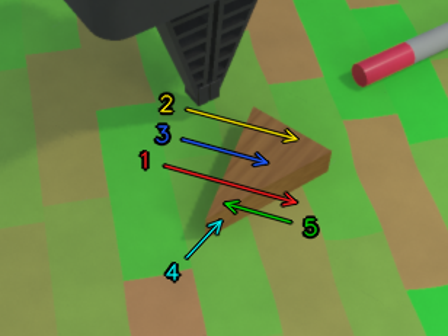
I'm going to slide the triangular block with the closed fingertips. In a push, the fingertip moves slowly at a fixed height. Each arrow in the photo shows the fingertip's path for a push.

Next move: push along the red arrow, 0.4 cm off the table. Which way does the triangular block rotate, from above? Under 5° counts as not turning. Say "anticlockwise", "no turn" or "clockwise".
anticlockwise
